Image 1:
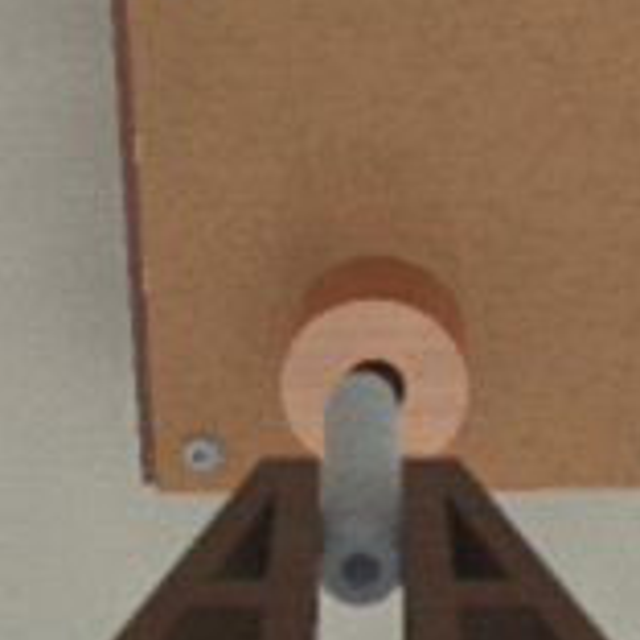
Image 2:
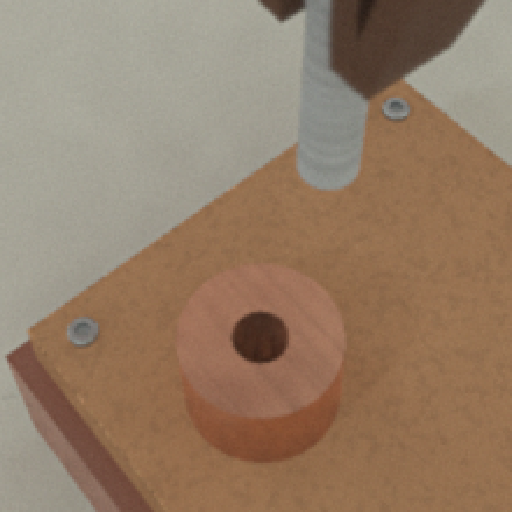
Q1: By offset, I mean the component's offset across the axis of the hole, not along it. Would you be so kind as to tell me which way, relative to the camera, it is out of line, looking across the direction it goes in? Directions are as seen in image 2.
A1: Away from the camera

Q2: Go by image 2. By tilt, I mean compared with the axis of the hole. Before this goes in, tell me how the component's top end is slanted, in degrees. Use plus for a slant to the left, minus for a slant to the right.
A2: -2°

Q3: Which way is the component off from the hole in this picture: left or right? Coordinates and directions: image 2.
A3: right

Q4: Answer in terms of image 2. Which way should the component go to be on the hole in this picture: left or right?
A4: left
